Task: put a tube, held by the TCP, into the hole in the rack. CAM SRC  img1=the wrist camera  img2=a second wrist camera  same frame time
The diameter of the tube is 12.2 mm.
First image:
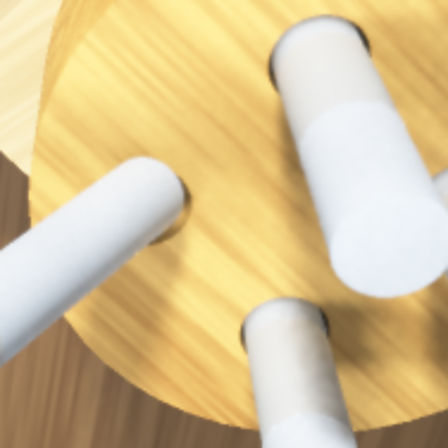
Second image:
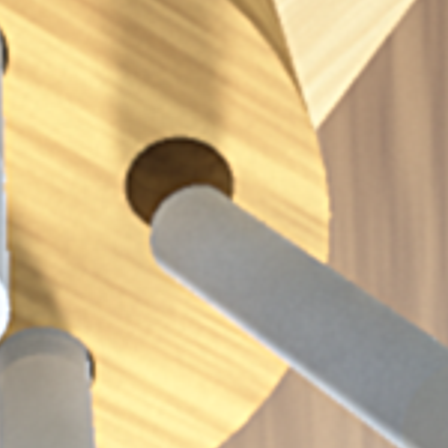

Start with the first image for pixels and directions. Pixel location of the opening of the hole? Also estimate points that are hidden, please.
(146,206)
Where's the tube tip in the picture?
(148,193)
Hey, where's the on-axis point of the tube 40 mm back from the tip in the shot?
(18,293)
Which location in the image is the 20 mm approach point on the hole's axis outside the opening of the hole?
(148,263)
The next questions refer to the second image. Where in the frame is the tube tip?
(188,228)
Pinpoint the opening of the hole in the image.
(179,186)
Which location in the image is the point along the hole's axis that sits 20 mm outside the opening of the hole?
(193,262)
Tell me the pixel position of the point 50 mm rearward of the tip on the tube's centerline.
(422,395)
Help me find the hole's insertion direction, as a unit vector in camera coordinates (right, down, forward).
[-0.22, -0.57, 0.79]
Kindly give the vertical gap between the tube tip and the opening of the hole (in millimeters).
4 mm
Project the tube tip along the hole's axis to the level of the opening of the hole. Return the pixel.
(185,214)
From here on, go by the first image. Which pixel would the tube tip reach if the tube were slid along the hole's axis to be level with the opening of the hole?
(148,182)
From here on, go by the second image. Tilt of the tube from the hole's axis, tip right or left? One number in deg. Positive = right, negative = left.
-26
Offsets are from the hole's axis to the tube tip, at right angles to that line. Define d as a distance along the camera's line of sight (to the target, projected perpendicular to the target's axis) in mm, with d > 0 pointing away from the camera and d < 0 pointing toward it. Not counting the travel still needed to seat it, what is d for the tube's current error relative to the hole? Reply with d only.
4
